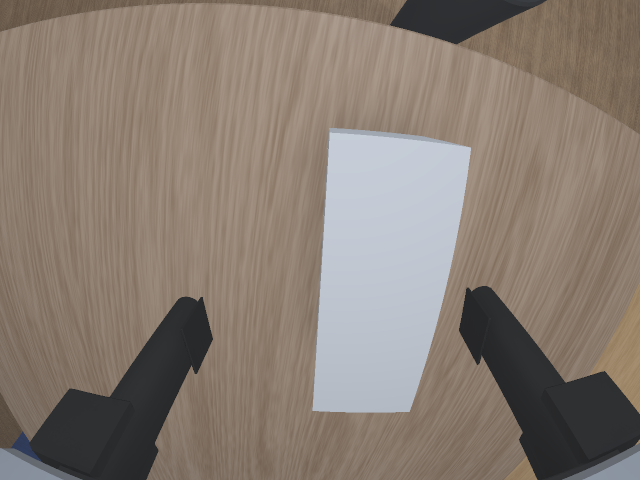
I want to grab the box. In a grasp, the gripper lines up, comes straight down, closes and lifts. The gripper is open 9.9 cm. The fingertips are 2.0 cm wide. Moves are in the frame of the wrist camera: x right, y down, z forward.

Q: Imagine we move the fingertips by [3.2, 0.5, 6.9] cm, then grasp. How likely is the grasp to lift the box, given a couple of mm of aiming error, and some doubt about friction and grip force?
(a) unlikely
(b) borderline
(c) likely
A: c
